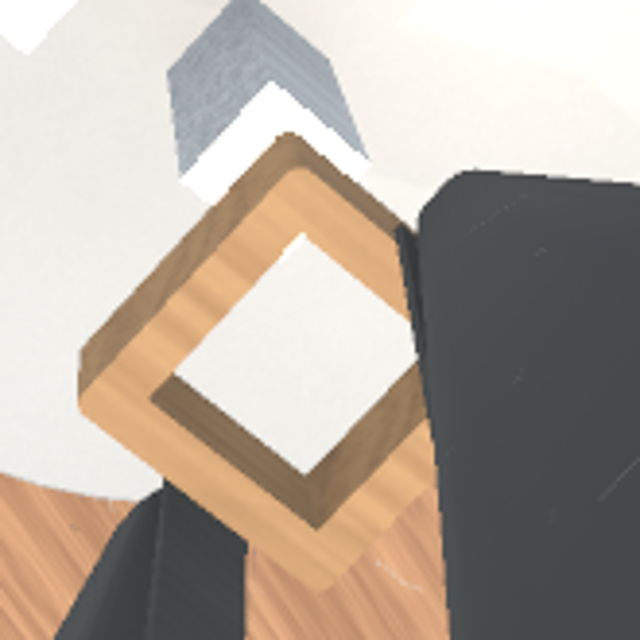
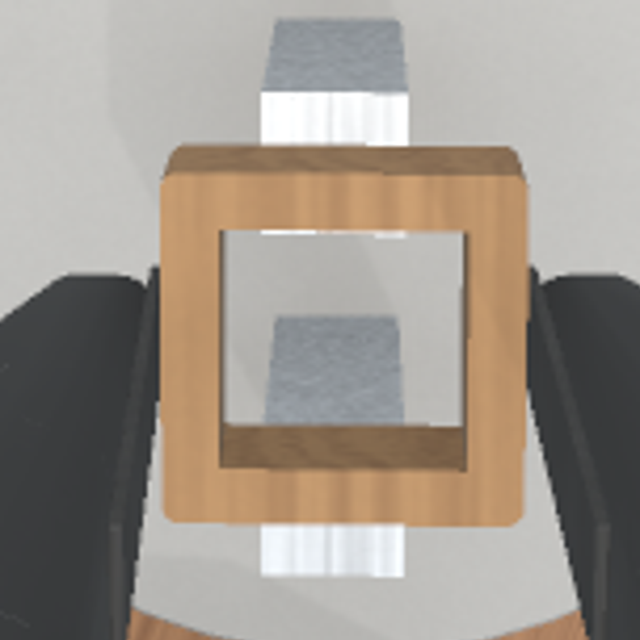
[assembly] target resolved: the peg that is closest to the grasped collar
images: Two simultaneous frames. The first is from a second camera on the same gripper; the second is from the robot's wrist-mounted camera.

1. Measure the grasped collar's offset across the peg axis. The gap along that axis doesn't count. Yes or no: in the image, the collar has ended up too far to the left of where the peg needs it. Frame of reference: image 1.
Yes
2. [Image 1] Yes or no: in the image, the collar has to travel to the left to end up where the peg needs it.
No
